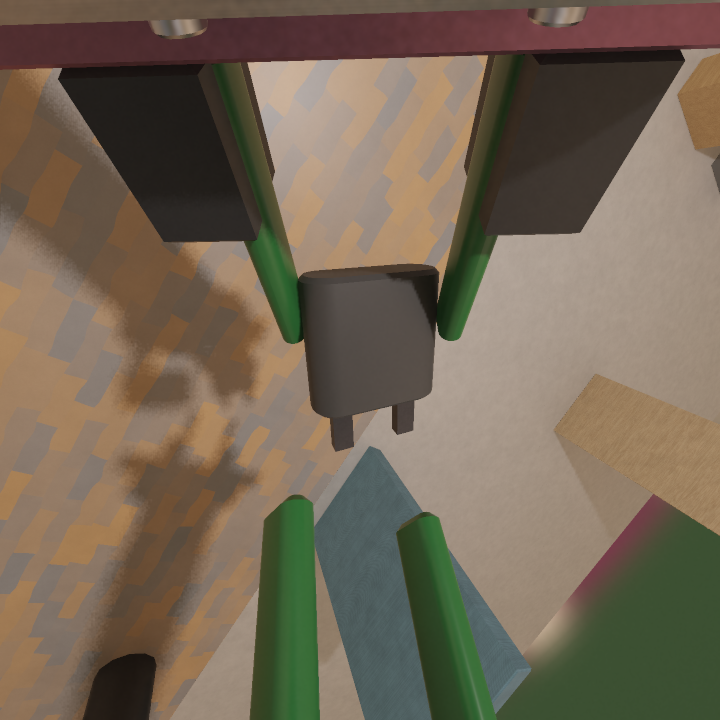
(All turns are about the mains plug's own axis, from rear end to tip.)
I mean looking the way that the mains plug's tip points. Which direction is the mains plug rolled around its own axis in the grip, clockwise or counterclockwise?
Counterclockwise

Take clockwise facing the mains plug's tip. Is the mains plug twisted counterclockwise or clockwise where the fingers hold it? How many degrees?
23° clockwise

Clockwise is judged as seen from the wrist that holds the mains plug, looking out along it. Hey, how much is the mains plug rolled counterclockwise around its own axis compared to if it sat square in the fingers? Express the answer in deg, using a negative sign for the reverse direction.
+23

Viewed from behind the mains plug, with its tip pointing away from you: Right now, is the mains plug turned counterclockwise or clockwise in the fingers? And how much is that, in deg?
23° counterclockwise
